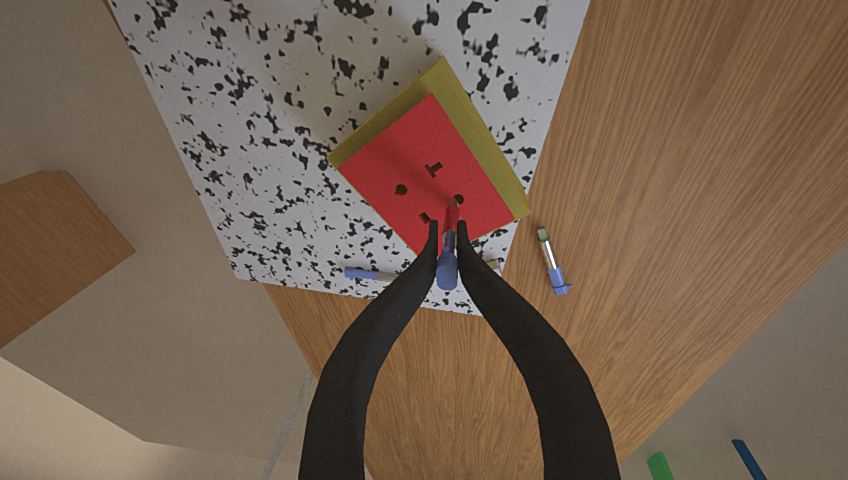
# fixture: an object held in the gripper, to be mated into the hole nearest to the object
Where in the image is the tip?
[453, 205]
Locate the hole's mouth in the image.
[458, 199]
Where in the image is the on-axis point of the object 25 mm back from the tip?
[451, 222]
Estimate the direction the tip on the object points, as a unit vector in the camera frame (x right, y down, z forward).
[0.12, -0.48, 0.87]
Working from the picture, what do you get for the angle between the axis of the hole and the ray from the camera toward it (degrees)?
30.0
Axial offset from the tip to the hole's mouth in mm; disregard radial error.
0.7 mm
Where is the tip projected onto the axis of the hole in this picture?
[458, 200]
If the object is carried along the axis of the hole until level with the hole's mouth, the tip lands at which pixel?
[453, 204]
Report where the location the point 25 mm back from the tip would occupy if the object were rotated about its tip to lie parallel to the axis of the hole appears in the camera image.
[450, 228]
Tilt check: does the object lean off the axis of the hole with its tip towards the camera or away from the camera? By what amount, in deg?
9.3° away
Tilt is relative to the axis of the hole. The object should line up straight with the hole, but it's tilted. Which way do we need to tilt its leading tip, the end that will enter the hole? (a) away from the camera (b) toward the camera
b
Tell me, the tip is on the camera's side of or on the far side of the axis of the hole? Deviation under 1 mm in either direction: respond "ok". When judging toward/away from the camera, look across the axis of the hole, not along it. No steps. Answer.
Far side
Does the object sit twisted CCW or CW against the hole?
It sits twisted 29.5° CW.
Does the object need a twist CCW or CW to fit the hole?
It needs a 29.5° twist CCW.
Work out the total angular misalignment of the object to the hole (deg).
9.3
